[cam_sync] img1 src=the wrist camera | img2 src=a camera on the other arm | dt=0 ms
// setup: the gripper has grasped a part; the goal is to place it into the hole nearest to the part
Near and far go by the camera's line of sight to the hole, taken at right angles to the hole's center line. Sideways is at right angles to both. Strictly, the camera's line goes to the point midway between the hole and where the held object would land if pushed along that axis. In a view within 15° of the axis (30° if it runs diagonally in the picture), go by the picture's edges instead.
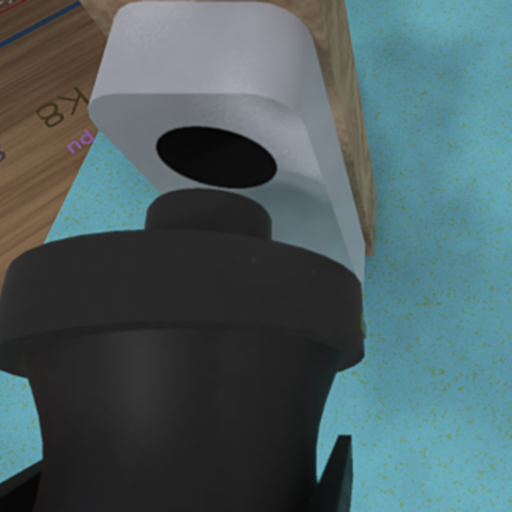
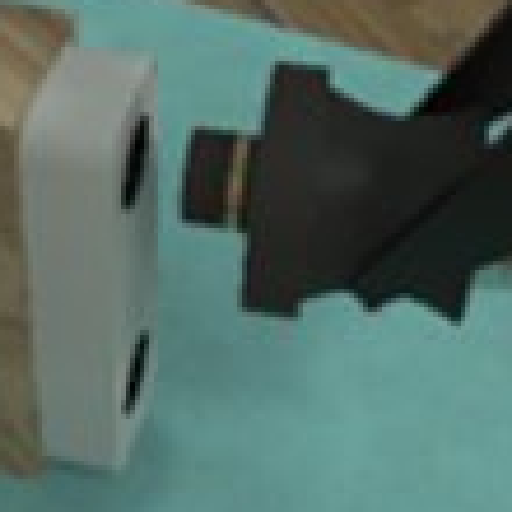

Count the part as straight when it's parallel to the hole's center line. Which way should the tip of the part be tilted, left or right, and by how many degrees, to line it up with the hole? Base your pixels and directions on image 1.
Right, 4 degrees
